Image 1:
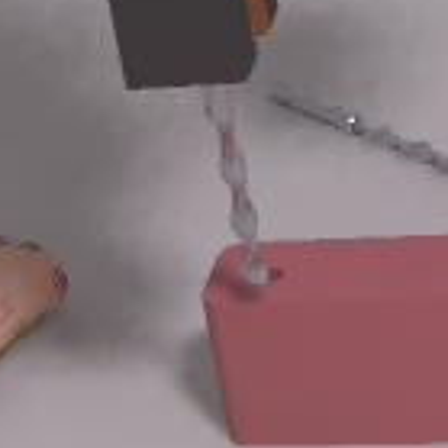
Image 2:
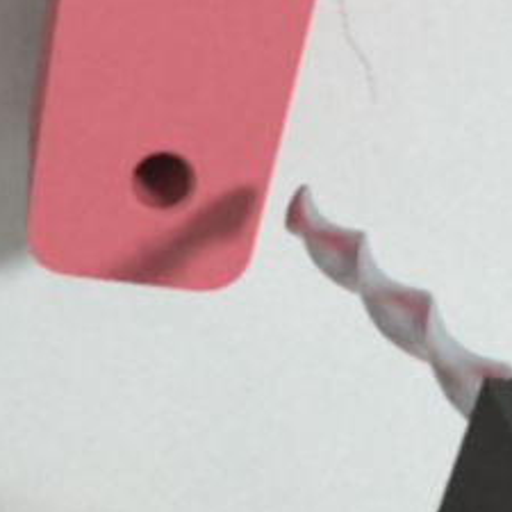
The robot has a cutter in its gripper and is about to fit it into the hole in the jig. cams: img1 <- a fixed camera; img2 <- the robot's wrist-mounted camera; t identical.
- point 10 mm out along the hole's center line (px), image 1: (256, 220)
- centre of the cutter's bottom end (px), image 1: (255, 279)
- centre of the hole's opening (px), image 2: (161, 183)
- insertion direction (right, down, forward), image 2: [0.03, -0.57, 0.82]
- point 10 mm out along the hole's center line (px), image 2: (170, 232)
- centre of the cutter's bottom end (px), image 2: (298, 208)
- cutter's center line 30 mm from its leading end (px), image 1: (225, 134)
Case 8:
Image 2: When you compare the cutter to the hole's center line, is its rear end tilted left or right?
right
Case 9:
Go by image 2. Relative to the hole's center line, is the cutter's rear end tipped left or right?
right
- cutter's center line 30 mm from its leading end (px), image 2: (478, 382)
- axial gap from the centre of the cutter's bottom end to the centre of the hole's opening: 5.3 mm
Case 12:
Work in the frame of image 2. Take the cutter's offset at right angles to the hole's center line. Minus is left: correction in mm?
-10.2 mm
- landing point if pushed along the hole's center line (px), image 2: (288, 183)
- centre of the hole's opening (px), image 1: (266, 273)
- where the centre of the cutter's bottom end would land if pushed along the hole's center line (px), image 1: (261, 307)
